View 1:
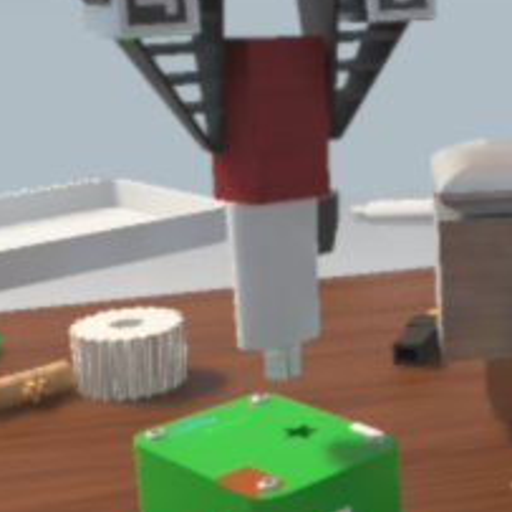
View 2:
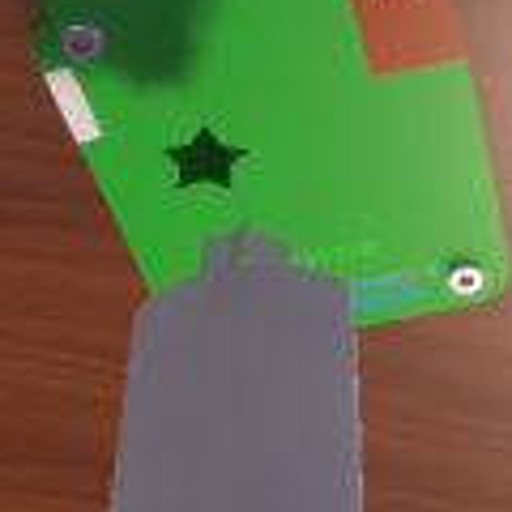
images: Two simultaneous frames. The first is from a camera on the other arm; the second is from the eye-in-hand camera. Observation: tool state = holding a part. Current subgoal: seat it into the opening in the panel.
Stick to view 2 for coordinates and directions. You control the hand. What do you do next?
Tilt the part's tail end 2.6° to the right and 3.1° nearer to the camera, pivoting on its tip. Shift the part 4.2 mm to the left and 1.1 mm further from the camera. Then slide it straight in.
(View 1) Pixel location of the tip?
[281, 375]
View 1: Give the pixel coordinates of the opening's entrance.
[300, 431]
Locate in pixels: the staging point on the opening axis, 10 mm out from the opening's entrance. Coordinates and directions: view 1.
[297, 392]
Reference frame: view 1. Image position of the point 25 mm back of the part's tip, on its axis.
[276, 270]
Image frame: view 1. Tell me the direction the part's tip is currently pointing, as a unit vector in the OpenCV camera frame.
[0.02, 0.98, 0.18]
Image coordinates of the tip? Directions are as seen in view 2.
[245, 246]
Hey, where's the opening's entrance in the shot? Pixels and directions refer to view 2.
[204, 160]
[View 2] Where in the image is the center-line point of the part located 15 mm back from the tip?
[240, 360]
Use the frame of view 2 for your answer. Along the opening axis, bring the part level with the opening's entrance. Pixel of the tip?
[243, 153]
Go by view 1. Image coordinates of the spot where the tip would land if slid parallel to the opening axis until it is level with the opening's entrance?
[285, 436]
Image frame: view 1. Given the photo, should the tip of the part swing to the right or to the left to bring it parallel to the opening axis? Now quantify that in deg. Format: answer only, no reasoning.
1.4° right
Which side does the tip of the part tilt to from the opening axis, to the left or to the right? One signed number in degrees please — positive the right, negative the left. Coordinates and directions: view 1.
-1.4
